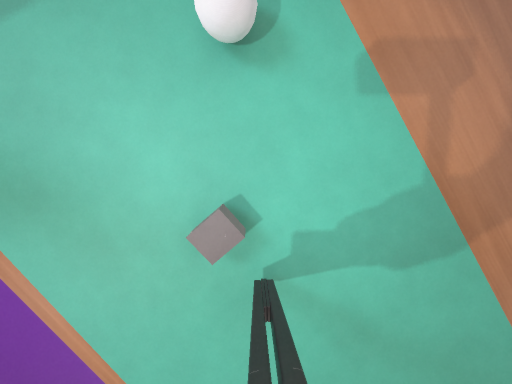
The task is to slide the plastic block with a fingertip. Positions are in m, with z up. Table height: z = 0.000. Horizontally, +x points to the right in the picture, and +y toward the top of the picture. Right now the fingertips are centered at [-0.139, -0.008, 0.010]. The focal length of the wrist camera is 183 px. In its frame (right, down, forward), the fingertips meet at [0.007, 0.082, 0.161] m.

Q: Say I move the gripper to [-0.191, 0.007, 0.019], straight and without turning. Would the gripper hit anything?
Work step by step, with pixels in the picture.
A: Path of the gripper's tip: [263, 285] to [199, 276]
Height above the table: 0.010 m to 0.019 m
Nothing is in the way.
Answer: No.
